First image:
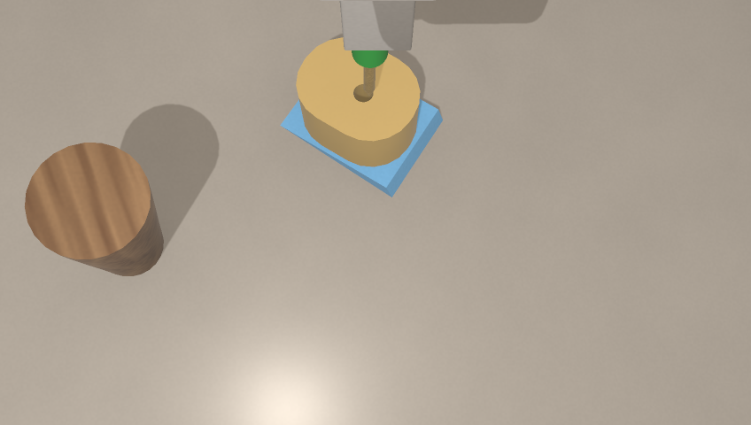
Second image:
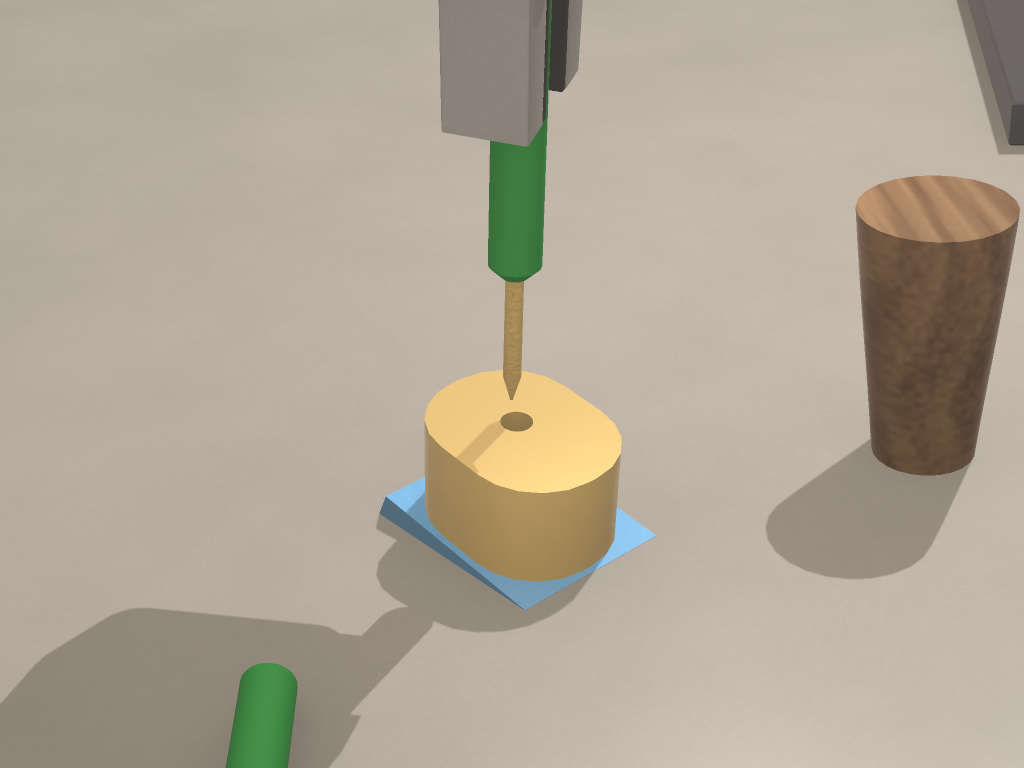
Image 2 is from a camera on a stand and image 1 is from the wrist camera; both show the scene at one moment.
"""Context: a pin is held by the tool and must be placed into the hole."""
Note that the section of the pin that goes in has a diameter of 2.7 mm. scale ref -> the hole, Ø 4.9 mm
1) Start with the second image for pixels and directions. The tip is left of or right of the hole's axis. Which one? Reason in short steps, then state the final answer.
Tip at (511, 399), hole at (516, 421)
Gap along the axis ≈ 2.5 mm
Pushed straight in, it lands at (511, 413)
Its miss has a component of 5.9 px left
Scale that way ≈ 6.71 px/mm
Offset = 5.9 / 6.71 = 0.9 mm
Answer: left

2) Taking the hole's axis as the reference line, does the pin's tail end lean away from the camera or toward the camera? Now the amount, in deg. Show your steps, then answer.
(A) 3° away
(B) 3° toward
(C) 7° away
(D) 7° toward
If it were straight, the pin would be seen about 54° from end-on
It's seen about 57° from end-on
Its tail end leans 57 - 54 = 3° away from the camera, so its tip points toward the camera
Answer: A

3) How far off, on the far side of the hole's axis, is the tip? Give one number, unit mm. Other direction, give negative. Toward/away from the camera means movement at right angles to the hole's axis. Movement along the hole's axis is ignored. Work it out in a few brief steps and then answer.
The second image: tip at (511, 399), hole at (516, 421)
The first image: tip at (369, 94), hole at (363, 93)
Let g be the gap along the axis, d the offset away from the second image's camera, and s the offset to the right in the second image
s ≈ -0.9 mm
In the second image it looks 3.3 mm out along the axis: 0.8 g + 0.6 d = 3.3
In the first image it looks -0.5 mm out along the axis: 0.46 g - 0.86 d - 0.21 s = -0.5
Solving: g = 2.5 mm, d = 2.1 mm
Answer: 2.1
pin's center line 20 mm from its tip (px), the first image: (369, 57)
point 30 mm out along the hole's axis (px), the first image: (360, 26)
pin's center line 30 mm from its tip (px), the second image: (516, 218)
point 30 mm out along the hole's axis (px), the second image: (522, 248)
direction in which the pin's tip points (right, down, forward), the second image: [-0.02, 0.85, 0.53]
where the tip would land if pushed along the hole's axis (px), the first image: (369, 99)
